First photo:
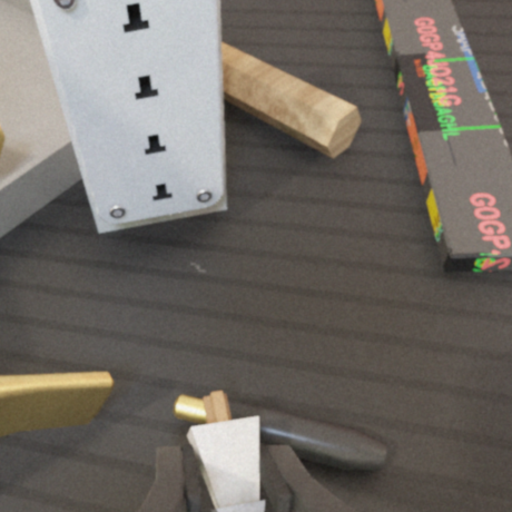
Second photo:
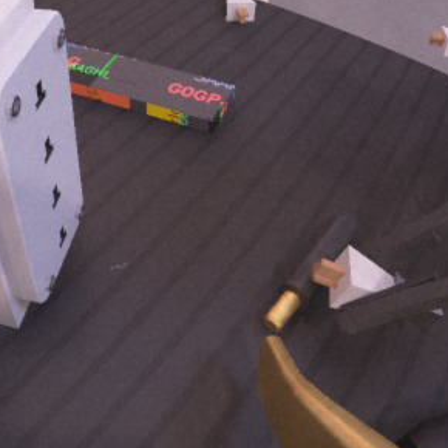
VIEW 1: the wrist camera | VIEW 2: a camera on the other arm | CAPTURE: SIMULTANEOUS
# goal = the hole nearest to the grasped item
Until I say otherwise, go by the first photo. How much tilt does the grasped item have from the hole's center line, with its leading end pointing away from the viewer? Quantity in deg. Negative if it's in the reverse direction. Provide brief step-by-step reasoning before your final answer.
If it were straight, the grasped item would be seen about 62° from end-on
It's seen about 78° from end-on
Its tail end leans 78 - 62 = 16° away from the viewer, so its leading end points toward the viewer
Answer: -16
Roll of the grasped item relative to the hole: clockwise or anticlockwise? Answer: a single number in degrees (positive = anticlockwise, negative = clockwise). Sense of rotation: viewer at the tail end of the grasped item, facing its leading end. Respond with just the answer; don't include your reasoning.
-6
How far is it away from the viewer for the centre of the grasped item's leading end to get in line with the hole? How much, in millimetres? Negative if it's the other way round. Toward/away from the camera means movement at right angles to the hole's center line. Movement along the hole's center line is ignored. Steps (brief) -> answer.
The first photo: leading end at (215, 394), hole at (161, 191)
The second photo: leading end at (317, 267), hole at (62, 235)
Let g be the gap along the axis, d the offset away from the first photo's camera, and s the offset to the right in the first photo
s ≈ 2.6 mm
In the first photo it looks 39.7 mm out along the axis: 0.66 g + 0.75 d - 0.01 s = 39.7
In the second photo it looks 60.5 mm out along the axis: 0.96 g + 0.24 d + 0.16 s = 60.5
Solving: g = 63.3 mm, d = -2.7 mm
Answer: 2.7
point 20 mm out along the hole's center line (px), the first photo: (172, 247)
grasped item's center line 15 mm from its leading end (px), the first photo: (230, 470)
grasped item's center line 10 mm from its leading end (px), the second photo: (351, 280)
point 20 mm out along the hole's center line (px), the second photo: (139, 250)
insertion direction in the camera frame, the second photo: [-0.96, -0.17, 0.20]
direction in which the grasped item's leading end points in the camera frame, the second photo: [-0.93, -0.36, -0.02]
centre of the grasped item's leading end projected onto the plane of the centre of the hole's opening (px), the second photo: (64, 220)
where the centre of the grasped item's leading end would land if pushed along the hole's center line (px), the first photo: (169, 181)
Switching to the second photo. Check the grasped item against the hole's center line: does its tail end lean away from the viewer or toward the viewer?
away
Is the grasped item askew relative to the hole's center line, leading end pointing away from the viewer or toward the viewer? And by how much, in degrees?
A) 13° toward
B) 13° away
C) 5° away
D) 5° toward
A
